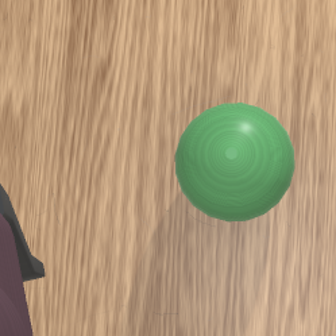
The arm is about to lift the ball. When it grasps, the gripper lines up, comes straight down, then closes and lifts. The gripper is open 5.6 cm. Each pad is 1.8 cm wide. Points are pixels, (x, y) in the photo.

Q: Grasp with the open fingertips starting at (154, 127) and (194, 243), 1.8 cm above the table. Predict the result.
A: A finger catches its edge, and pushes it aside.
